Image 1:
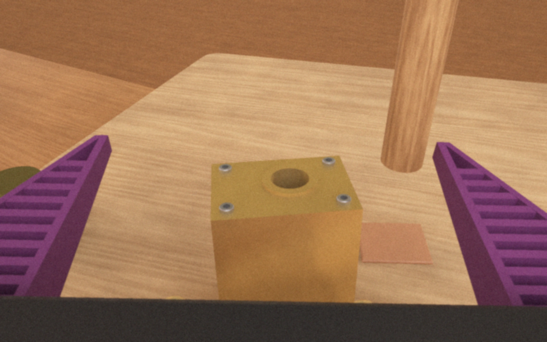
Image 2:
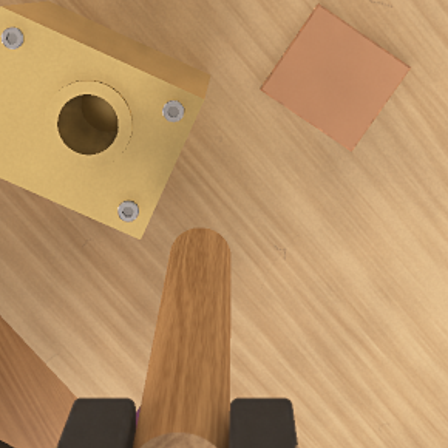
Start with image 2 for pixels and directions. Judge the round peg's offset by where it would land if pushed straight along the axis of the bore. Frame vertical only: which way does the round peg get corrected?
Toward the top
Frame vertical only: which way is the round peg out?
Toward the bottom
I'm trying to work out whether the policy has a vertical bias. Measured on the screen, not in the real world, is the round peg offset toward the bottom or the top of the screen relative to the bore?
Bottom
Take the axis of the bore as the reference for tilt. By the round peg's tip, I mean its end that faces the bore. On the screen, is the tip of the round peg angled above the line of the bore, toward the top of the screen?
Yes
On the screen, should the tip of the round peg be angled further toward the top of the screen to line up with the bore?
No
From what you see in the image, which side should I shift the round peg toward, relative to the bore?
The left
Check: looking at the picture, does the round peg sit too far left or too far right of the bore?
Too far right
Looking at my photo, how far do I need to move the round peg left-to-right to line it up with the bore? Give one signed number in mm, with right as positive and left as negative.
-26.6 mm
